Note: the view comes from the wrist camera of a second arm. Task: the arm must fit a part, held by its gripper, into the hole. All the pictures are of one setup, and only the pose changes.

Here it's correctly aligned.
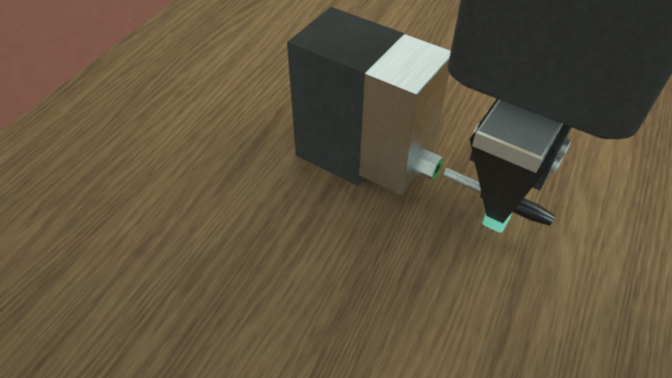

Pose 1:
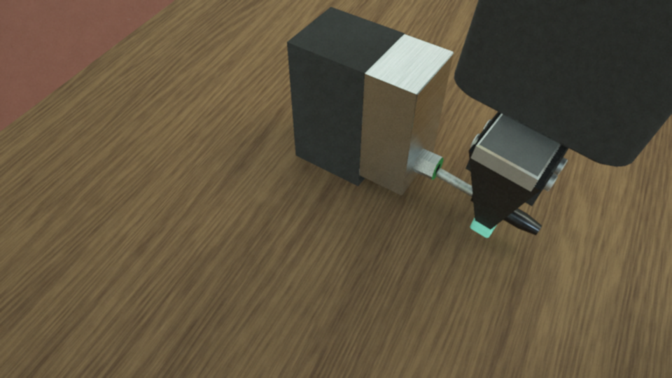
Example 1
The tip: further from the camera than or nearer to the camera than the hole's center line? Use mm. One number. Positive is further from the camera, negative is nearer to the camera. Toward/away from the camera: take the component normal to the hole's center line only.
0.0

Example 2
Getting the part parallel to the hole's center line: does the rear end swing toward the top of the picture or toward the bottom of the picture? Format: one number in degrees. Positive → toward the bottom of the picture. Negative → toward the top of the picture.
-5.7

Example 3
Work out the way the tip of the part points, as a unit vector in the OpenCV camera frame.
[-0.80, -0.51, 0.31]

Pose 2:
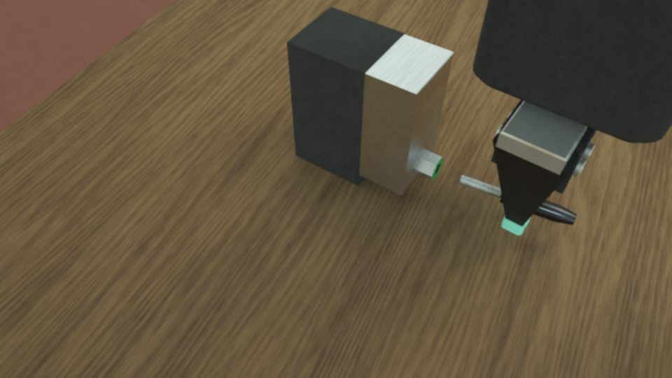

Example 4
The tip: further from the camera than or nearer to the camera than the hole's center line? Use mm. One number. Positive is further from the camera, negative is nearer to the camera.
-0.2

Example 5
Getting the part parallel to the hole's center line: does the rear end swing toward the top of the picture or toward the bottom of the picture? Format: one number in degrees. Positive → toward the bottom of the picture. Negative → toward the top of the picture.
4.8

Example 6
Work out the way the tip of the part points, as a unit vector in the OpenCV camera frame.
[-0.90, -0.34, 0.28]

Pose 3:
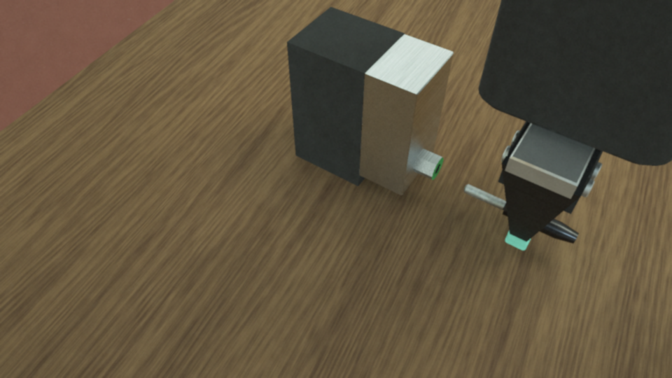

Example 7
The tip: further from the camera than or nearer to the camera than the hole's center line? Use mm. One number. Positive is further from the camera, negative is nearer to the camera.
2.7

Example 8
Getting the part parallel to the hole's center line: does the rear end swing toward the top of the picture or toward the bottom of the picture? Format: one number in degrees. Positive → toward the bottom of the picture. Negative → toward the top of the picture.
0.0

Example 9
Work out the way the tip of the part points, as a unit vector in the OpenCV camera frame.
[-0.84, -0.42, 0.36]

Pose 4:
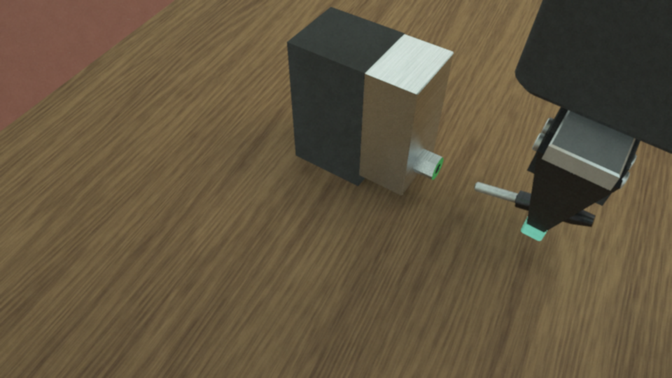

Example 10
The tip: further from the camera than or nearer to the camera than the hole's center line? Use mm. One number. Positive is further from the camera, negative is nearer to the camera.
4.1

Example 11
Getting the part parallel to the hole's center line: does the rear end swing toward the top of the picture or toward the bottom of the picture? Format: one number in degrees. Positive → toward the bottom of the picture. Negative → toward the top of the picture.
7.5

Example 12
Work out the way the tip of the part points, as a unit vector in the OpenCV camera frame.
[-0.82, -0.28, 0.49]

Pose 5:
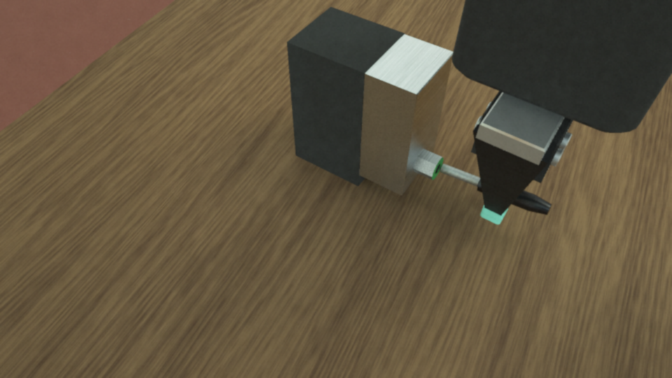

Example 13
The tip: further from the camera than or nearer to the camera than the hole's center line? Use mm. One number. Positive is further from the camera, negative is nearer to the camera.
4.0

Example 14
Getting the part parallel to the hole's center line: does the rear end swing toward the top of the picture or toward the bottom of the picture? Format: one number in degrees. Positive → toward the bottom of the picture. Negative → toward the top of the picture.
2.8

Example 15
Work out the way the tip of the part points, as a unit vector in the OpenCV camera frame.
[-0.83, -0.36, 0.43]

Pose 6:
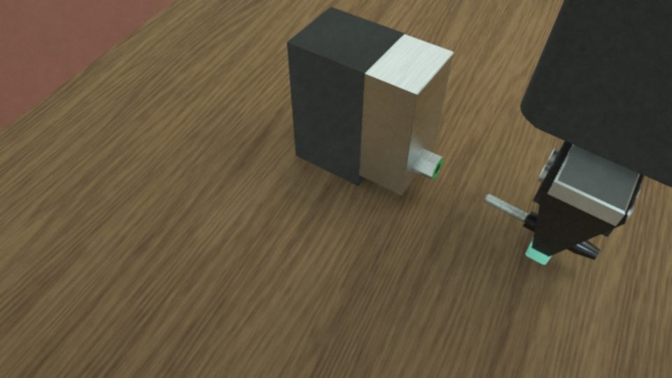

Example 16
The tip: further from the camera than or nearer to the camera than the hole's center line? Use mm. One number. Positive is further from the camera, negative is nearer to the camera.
2.3

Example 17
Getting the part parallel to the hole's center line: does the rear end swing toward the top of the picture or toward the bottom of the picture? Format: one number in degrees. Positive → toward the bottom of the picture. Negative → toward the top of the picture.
-2.8

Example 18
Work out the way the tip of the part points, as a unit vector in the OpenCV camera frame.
[-0.83, -0.46, 0.32]

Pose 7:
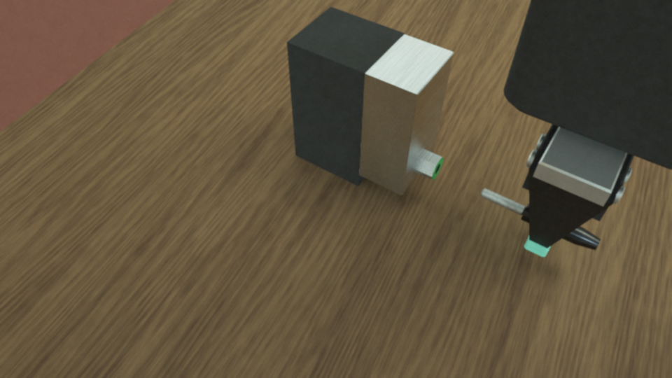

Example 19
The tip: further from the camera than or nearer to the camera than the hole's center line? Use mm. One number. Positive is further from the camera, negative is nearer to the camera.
-1.1

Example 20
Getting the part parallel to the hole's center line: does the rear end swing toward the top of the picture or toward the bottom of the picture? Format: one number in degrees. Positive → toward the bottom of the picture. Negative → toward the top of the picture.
0.0

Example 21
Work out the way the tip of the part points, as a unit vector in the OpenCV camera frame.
[-0.84, -0.42, 0.36]
